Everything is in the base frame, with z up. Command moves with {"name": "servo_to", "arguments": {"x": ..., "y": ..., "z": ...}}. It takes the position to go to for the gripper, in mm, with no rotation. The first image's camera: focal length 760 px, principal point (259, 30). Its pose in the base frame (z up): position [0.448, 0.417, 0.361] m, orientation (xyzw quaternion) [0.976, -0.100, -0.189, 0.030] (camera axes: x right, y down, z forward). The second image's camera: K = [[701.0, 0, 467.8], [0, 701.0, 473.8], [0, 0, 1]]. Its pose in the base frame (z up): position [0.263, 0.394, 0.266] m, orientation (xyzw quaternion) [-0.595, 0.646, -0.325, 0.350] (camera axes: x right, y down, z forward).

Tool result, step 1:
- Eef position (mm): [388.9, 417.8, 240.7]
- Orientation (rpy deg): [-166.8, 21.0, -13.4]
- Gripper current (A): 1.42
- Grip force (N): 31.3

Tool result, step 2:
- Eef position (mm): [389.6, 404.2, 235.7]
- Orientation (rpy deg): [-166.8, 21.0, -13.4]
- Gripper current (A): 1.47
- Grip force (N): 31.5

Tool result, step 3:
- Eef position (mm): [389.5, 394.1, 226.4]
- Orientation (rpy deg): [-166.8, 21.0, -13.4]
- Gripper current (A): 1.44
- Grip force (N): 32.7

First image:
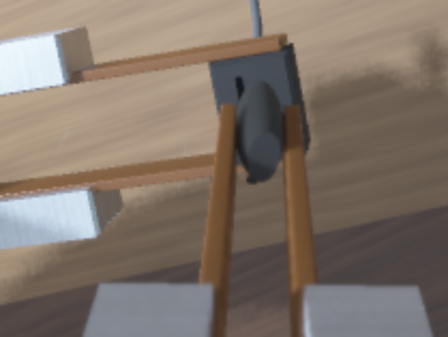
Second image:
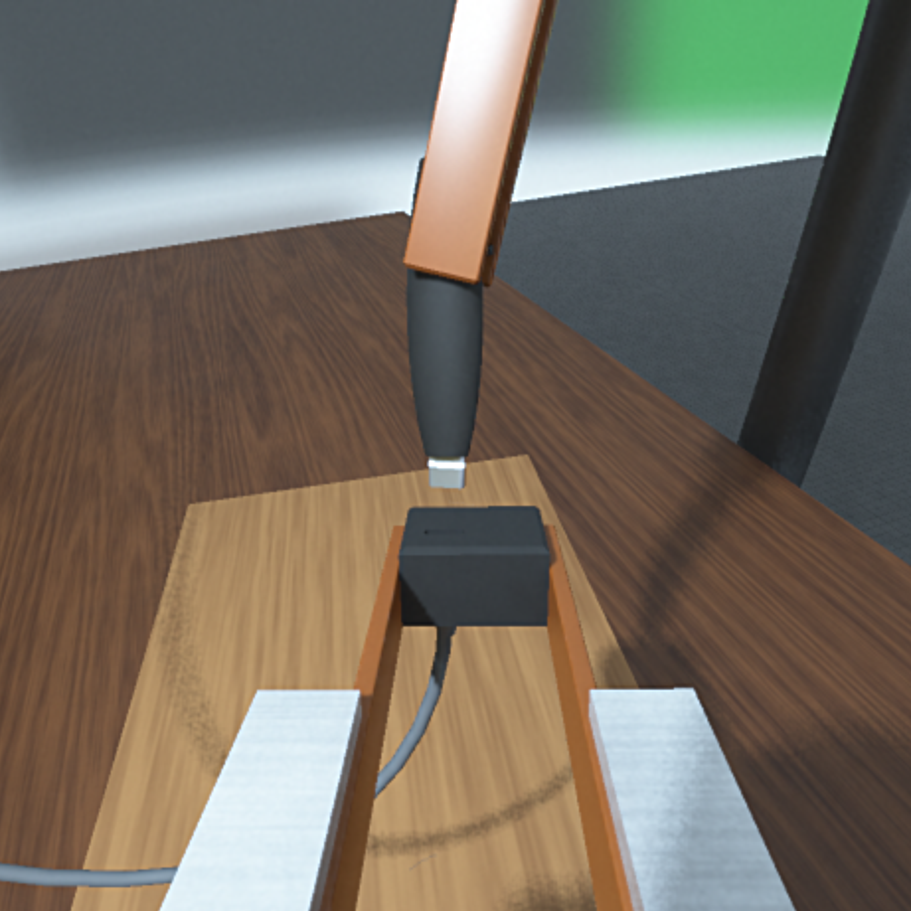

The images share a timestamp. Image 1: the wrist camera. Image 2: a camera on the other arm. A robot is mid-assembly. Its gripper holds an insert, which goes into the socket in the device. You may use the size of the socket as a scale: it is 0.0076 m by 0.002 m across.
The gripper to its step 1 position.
{"name": "servo_to", "arguments": {"x": 388.9, "y": 417.8, "z": 240.7}}
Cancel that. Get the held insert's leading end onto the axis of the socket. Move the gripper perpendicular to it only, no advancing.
{"name": "servo_to", "arguments": {"x": 385.0, "y": 394.8, "z": 227.4}}
